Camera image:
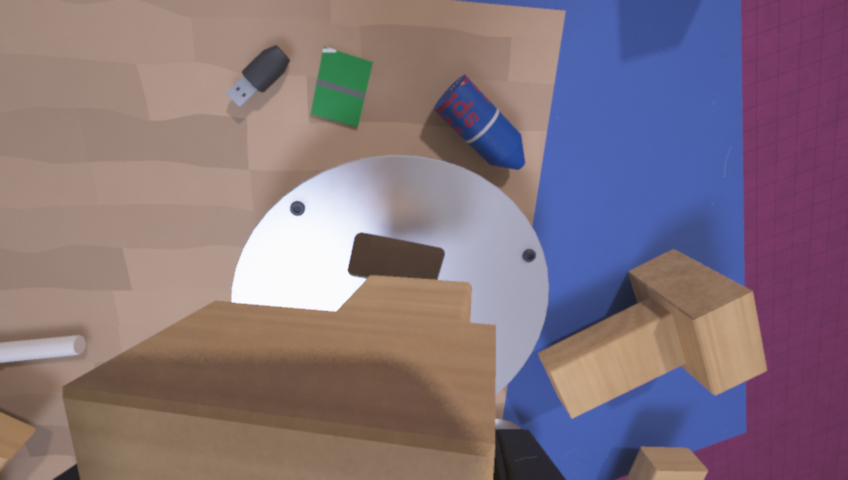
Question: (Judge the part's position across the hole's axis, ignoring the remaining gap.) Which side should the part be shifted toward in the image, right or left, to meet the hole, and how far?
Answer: Left, 5.4 mm
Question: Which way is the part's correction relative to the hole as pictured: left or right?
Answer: Left
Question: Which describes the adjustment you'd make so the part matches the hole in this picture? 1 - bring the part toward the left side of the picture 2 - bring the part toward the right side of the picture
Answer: 1
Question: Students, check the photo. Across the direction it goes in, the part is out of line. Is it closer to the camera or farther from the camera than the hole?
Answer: Farther
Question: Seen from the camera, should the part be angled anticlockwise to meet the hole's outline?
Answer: No
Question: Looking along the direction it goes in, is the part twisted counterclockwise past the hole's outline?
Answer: Yes.
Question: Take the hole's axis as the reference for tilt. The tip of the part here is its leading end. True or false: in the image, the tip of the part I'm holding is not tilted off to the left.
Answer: True
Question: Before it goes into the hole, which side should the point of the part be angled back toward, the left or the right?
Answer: It should be angled back toward the left.
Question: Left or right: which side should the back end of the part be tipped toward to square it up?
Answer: Right
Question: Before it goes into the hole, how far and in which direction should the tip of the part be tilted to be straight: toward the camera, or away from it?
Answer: 10.6° toward the camera
